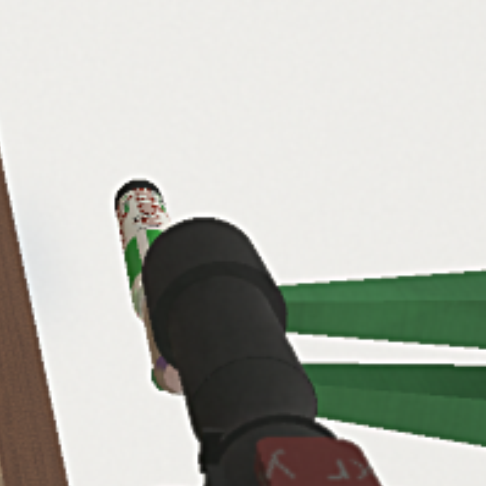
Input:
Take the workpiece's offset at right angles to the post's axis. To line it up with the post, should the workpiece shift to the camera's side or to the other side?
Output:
the other side

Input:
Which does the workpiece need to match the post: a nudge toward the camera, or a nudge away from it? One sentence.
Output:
It needs a nudge away from the camera.

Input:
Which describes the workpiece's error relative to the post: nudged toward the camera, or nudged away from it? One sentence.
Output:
It's nudged toward the camera.

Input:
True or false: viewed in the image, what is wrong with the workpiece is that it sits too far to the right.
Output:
True

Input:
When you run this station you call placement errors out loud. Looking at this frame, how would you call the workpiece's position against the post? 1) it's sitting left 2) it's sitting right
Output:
2

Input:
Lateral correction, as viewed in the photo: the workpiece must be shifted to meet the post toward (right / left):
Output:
Left
